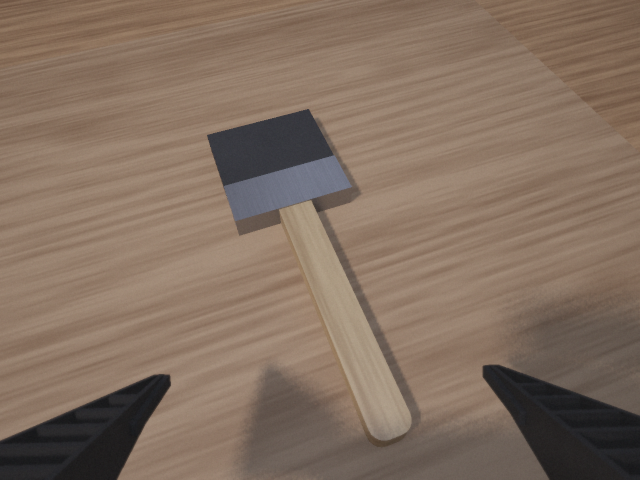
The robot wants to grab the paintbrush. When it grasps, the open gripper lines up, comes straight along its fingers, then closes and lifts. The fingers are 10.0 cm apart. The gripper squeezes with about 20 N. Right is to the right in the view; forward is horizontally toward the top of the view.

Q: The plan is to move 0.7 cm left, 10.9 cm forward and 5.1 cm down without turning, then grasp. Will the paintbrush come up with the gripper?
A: Yes.

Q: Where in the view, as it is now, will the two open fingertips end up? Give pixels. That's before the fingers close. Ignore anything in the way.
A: (221, 213) and (404, 208)

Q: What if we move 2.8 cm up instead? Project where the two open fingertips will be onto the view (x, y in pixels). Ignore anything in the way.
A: (143, 345) and (510, 335)

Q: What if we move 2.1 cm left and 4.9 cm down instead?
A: (153, 419) and (398, 412)

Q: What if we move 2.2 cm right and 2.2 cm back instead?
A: (232, 454) and (573, 445)

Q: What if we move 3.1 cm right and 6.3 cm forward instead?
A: (278, 221) and (529, 214)

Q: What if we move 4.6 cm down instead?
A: (203, 417) and (451, 410)

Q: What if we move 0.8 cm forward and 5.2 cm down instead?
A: (208, 400) and (444, 394)
